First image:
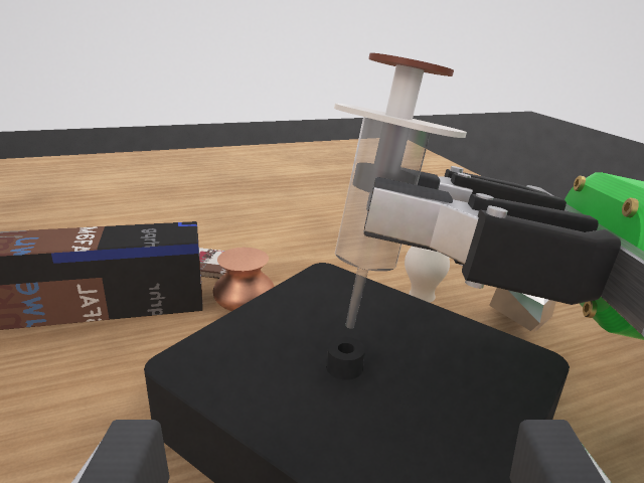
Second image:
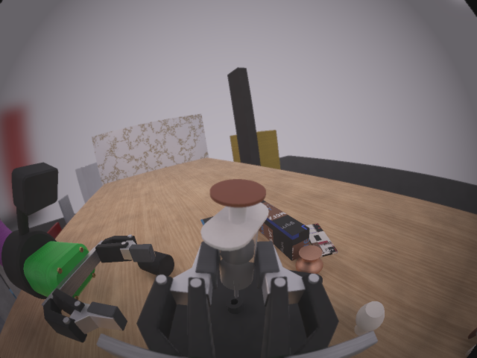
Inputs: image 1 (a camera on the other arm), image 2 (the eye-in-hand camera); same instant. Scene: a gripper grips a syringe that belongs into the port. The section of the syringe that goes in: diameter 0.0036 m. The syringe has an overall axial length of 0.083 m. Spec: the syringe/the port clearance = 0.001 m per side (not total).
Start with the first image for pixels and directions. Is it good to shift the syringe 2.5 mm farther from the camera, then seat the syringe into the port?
Not yet. That move goes the wrong way. Tilt the syringe's rear end 8 deg left and 8 deg closer to the camera, pivoting on its bottom. Move the syringe 2.5 mm closer to the camera. Then push it straight in.
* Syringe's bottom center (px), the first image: (349, 326)
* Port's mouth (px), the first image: (346, 348)
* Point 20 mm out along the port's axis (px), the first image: (350, 296)
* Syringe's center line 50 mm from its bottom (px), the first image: (384, 177)
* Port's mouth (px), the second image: (234, 301)
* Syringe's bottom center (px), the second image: (236, 296)
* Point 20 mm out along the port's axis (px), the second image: (229, 284)
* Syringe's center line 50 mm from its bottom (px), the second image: (237, 247)
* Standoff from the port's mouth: 7.0 mm
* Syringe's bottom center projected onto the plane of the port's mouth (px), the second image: (237, 302)
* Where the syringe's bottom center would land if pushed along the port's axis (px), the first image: (348, 343)
